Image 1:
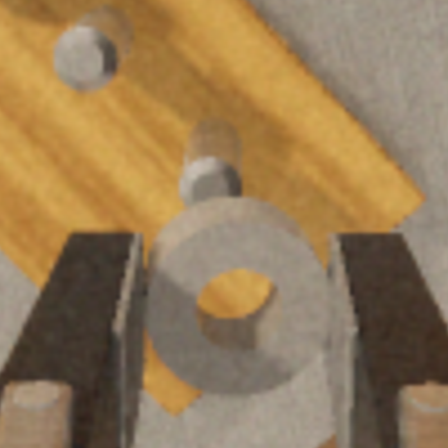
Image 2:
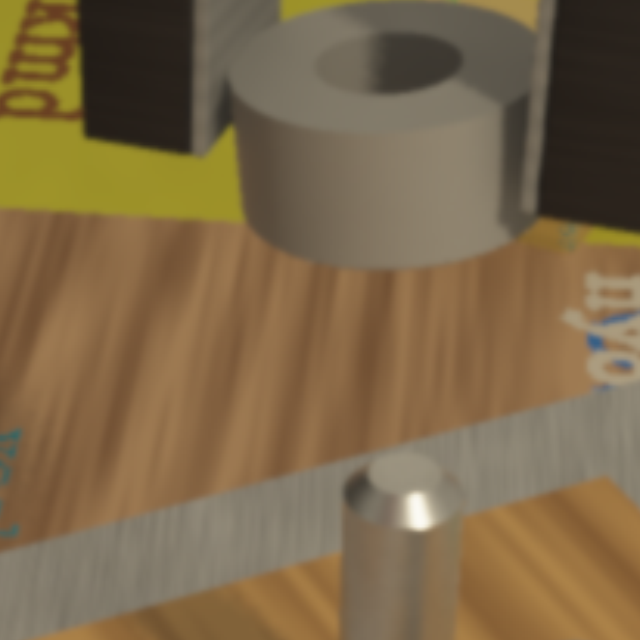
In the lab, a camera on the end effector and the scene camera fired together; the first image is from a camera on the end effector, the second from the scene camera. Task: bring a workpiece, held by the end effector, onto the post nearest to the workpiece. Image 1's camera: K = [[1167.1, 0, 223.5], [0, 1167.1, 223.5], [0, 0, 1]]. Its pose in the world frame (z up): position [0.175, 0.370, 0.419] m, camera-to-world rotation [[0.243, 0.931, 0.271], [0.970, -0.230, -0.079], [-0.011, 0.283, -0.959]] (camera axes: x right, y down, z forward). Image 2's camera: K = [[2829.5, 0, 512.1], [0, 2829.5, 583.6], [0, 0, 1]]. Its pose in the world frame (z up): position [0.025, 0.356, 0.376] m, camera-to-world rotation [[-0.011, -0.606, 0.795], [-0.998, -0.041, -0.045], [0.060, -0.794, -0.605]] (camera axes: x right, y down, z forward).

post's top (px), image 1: (210, 191)
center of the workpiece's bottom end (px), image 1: (230, 280)
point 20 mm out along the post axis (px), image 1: (207, 227)
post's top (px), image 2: (404, 473)
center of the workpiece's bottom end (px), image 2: (397, 198)
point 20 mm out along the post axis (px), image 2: (413, 268)
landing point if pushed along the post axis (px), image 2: (388, 419)
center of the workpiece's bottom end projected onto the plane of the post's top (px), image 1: (231, 235)
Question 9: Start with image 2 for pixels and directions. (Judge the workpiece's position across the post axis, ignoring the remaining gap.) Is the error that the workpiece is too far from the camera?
Yes
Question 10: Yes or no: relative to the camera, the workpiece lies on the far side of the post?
Yes
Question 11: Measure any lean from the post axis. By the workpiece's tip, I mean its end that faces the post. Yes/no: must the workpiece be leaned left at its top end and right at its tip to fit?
no
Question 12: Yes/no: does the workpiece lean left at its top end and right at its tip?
yes
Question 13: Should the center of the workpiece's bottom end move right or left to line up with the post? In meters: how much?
0.0016 m right
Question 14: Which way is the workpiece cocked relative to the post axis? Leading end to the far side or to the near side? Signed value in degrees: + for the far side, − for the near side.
-3
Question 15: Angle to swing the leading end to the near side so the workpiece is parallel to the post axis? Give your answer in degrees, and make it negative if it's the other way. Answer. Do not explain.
-3
